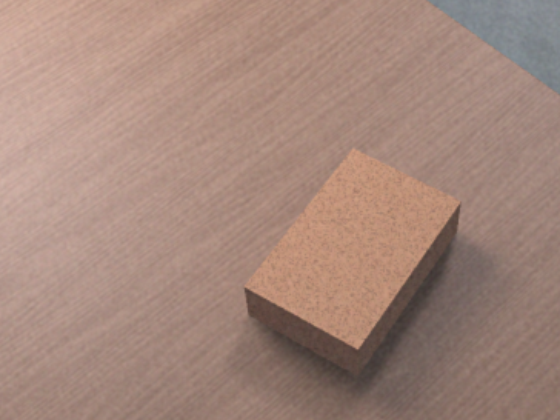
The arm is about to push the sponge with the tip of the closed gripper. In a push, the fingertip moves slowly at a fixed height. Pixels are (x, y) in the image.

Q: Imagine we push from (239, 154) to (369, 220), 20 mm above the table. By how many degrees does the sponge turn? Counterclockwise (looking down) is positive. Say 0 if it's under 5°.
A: -24
